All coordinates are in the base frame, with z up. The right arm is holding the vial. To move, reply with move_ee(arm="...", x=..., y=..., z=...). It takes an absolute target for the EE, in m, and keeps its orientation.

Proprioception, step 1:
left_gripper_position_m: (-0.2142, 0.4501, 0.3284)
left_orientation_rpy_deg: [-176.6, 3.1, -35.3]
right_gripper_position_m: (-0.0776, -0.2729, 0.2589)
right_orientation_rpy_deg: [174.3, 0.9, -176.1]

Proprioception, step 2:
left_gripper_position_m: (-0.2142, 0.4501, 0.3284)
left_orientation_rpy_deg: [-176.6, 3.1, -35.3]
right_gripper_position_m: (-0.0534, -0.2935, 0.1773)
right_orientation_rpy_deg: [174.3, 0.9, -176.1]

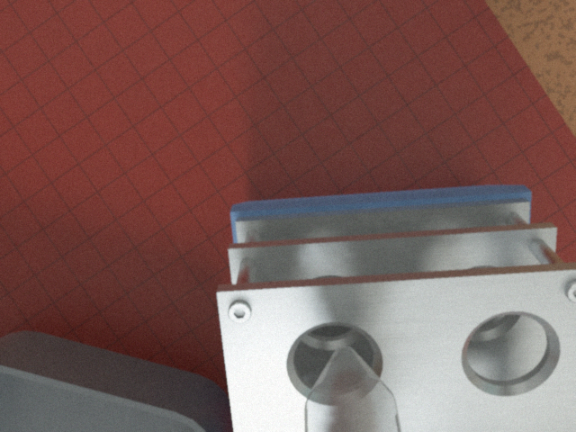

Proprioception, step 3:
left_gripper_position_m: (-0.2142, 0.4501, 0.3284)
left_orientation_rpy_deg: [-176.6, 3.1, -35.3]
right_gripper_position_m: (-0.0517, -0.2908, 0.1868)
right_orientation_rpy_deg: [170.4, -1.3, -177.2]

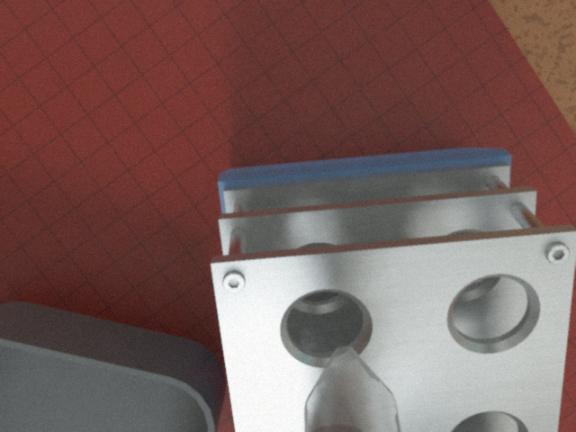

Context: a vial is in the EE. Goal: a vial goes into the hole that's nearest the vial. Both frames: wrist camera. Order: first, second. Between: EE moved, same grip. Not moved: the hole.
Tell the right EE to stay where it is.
move_ee(arm="right", x=-0.0517, y=-0.2908, z=0.1868)
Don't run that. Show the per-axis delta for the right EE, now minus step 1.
(0.0259, -0.0179, -0.0721)
